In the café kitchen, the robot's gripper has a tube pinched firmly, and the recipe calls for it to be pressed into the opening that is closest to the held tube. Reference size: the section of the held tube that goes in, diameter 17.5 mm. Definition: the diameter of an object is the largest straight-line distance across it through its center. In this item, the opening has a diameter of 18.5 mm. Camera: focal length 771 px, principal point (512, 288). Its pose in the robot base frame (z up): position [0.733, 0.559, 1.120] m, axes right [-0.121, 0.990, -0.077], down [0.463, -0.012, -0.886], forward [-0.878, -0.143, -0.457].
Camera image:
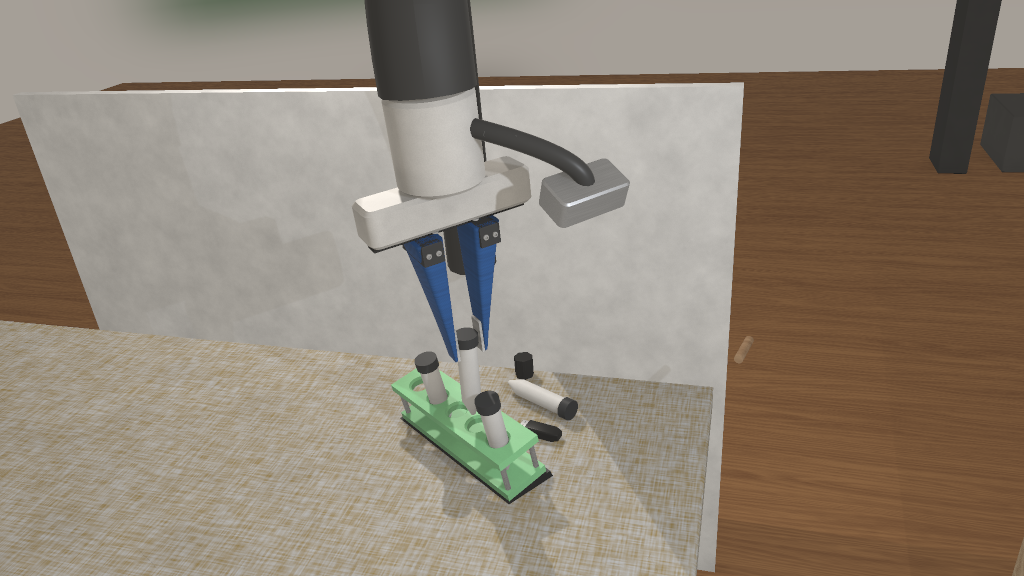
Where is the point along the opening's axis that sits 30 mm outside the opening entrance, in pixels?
(469, 398)

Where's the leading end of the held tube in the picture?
(473, 413)

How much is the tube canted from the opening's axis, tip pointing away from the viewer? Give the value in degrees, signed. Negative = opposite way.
-3

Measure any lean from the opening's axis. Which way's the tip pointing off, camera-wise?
Toward the camera.

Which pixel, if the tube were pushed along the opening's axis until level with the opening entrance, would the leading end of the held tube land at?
(475, 422)

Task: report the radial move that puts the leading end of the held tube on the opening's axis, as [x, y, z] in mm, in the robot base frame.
[2.3, 1.2, -0.1]

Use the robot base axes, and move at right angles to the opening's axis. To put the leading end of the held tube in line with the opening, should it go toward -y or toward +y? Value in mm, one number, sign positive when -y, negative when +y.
-1.2

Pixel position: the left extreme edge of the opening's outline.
(466, 426)

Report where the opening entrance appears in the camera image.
(476, 423)

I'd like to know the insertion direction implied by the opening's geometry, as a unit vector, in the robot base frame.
[-0.12, 0.11, -0.99]

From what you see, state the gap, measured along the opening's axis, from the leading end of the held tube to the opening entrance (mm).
10.5

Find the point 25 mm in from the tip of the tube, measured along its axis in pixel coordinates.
(470, 390)

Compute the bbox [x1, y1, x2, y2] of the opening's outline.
[466, 416, 486, 431]

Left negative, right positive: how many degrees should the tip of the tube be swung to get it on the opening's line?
9°

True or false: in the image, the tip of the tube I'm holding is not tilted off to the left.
False

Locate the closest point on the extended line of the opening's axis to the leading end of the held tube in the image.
(474, 415)
